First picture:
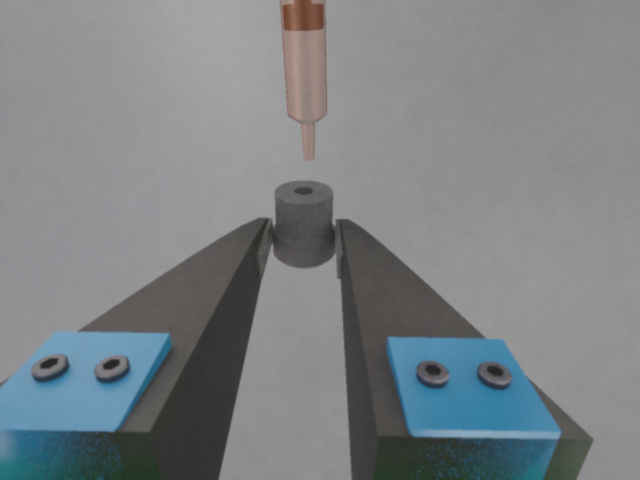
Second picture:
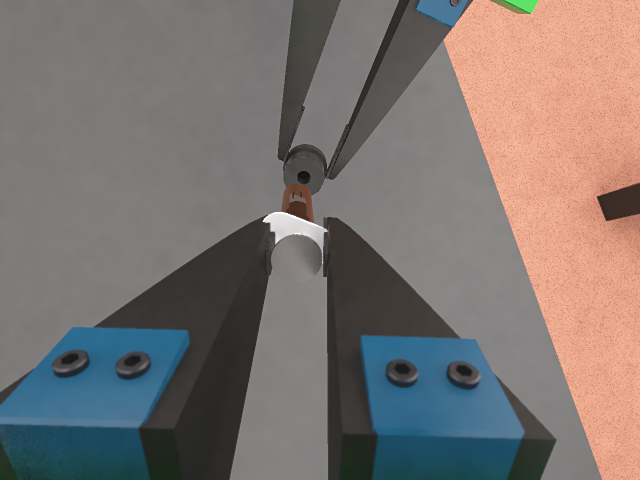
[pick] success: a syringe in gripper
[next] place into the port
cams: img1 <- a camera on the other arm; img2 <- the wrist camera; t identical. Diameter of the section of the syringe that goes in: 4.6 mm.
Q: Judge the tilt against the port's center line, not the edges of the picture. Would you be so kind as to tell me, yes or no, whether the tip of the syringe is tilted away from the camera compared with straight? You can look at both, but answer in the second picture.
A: Yes
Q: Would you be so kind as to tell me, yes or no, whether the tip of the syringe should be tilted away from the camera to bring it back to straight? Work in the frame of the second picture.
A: No
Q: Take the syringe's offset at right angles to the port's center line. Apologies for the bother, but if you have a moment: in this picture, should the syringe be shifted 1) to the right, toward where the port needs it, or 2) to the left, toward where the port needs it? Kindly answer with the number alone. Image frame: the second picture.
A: 1
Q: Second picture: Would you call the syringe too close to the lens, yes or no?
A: No
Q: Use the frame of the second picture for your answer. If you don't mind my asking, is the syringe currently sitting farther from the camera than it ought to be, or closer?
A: farther
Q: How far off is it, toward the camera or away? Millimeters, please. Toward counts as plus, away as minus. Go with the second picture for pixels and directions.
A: -2.5 mm
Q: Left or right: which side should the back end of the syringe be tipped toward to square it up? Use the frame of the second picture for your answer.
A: Left
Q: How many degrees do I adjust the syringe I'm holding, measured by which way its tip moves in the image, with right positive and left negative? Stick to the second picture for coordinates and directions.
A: 2.9°
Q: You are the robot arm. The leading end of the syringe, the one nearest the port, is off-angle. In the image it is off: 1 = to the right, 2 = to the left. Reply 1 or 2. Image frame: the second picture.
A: 2
